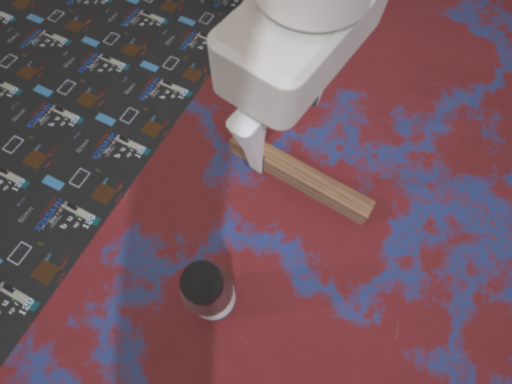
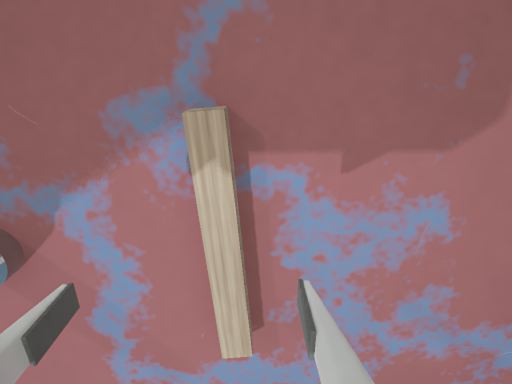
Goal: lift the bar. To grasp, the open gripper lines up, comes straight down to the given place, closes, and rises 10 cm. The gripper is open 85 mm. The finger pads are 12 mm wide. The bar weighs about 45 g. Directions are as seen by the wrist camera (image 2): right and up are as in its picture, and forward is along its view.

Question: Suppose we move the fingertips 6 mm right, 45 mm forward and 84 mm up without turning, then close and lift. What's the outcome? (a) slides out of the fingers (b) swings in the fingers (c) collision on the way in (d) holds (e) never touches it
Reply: d

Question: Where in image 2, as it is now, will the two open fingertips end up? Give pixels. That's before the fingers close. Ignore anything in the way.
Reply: (138, 108) and (296, 107)

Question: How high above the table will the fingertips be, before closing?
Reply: 8 mm
